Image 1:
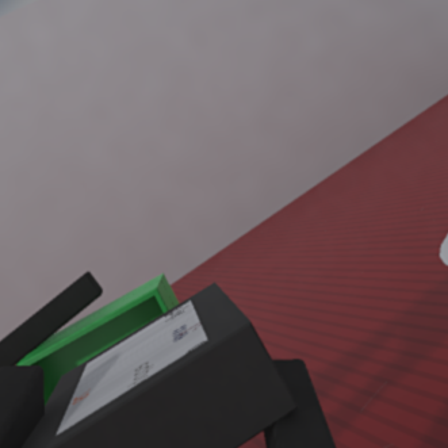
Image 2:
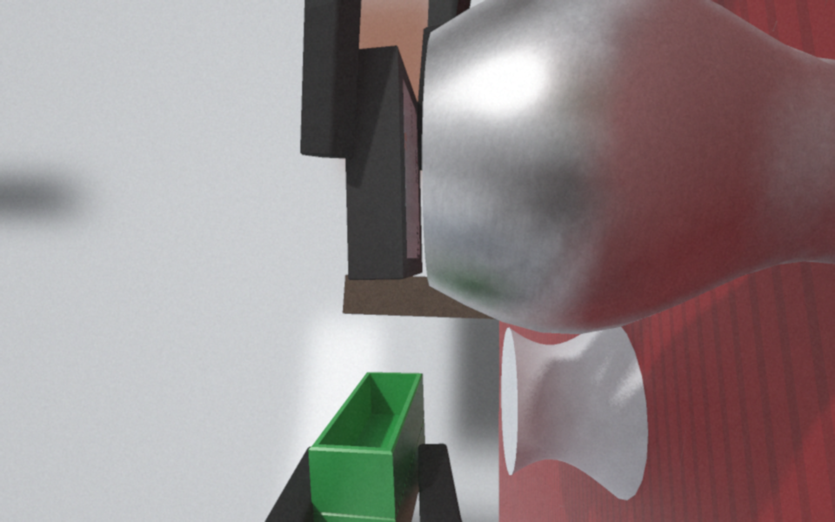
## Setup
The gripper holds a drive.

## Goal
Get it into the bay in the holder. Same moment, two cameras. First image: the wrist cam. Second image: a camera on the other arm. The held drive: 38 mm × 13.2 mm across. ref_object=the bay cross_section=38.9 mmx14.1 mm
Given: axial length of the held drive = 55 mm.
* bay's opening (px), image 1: (101, 356)
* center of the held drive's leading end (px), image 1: (154, 355)
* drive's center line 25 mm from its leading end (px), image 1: (155, 384)
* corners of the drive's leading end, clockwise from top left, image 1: (62, 375), (214, 281), (244, 335), (91, 432)
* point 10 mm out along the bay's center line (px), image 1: (94, 367)
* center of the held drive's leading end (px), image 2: (391, 276)
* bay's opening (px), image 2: (376, 403)
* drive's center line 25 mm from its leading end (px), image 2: (389, 187)
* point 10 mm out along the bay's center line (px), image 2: (374, 363)
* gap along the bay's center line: 28.8 mm
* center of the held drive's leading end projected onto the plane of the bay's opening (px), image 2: (395, 375)
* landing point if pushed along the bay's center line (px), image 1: (163, 325)
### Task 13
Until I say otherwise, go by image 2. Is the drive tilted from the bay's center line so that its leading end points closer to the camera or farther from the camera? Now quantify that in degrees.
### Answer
5° closer
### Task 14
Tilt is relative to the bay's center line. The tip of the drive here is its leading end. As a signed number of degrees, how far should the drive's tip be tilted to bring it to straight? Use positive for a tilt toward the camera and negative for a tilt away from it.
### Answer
-5°
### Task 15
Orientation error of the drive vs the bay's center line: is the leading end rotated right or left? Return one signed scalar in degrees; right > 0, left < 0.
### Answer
-1
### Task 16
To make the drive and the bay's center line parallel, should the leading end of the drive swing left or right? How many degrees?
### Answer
1° right
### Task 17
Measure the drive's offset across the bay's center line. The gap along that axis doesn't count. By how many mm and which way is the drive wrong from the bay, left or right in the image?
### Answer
5.3 mm right
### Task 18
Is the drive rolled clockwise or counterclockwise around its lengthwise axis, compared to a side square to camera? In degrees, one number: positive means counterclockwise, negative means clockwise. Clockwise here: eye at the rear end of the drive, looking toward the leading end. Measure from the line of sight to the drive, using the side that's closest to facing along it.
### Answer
-11
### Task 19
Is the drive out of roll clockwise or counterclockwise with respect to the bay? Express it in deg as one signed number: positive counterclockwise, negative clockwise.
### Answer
1
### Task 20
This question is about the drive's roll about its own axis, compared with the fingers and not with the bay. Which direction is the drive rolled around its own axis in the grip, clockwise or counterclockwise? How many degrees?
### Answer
29° counterclockwise
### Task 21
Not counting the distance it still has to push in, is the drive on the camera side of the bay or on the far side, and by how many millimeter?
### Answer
On the far side, 17.1 mm.
